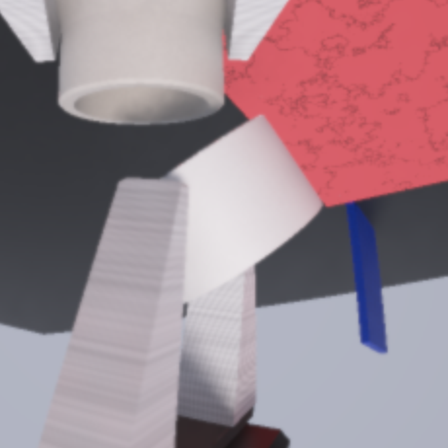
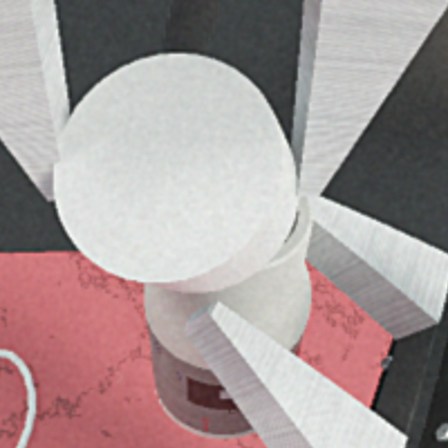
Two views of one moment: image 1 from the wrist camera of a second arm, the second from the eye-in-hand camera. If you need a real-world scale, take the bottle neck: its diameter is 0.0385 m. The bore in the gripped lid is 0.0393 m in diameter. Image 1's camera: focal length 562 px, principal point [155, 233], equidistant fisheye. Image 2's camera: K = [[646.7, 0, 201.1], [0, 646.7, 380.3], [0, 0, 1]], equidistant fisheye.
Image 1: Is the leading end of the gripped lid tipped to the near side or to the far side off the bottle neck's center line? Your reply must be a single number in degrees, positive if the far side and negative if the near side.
-4
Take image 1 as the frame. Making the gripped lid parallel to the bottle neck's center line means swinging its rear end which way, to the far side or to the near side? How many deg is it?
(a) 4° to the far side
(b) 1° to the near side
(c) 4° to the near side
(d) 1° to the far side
c
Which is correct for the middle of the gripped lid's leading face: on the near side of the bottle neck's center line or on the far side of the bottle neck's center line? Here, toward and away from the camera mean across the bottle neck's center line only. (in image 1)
far side
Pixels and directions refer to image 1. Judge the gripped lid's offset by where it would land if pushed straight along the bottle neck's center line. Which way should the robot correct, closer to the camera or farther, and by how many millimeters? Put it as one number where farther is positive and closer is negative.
-4.7 mm
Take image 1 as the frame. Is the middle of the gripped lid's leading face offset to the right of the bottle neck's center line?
yes
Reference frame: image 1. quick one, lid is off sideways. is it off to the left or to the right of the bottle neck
to the right
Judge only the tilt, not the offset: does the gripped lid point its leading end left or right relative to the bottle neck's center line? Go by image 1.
left
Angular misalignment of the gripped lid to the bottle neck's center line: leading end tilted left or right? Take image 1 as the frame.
left
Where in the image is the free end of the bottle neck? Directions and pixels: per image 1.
[141, 106]
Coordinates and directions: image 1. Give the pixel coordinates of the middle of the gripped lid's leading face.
[187, 166]
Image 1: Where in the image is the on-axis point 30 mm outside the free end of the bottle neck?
[141, 235]
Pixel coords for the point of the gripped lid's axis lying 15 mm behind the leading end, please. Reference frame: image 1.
[223, 218]
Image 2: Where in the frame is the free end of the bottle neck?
[233, 208]
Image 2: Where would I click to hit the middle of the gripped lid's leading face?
[197, 192]
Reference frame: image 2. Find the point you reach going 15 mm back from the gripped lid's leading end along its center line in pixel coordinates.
[177, 175]
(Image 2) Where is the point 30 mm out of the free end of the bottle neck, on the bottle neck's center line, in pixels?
[239, 110]
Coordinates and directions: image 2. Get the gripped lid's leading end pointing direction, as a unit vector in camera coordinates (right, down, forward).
[0.26, -0.06, 0.96]
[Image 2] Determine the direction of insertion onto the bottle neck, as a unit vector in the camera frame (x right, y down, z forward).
[0.00, 0.47, 0.88]
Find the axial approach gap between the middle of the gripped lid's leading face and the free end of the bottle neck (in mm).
13.6 mm
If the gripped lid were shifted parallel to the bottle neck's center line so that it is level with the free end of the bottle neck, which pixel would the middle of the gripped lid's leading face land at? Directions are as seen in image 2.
[197, 233]
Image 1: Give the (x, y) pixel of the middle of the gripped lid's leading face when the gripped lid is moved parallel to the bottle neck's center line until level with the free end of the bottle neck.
[186, 111]
